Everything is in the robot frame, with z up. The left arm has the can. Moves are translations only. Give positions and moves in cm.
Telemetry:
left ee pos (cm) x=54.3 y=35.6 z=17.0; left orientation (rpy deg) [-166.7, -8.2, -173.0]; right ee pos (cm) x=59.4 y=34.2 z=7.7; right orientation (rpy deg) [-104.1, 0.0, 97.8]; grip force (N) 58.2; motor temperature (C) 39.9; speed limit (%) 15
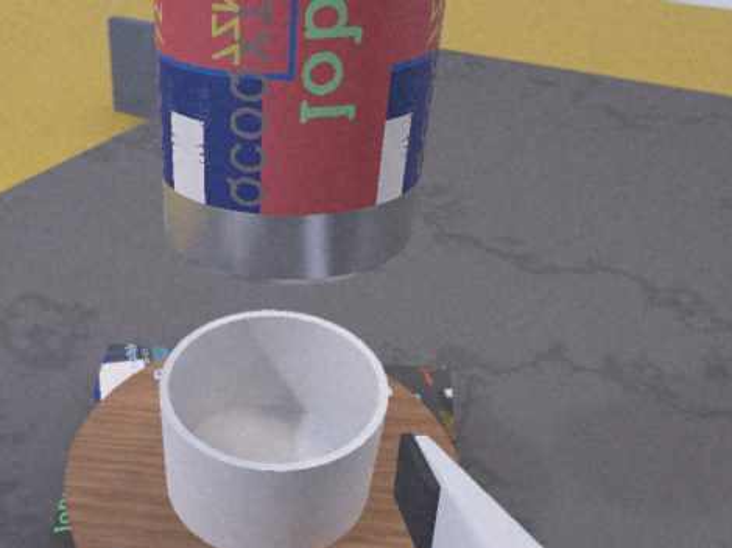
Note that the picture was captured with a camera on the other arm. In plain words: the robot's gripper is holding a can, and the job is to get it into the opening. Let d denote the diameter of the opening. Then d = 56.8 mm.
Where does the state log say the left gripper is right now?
x=54.3 y=35.6 z=17.0
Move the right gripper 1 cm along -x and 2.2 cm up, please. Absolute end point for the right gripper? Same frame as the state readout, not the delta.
x=58.4 y=34.2 z=9.9
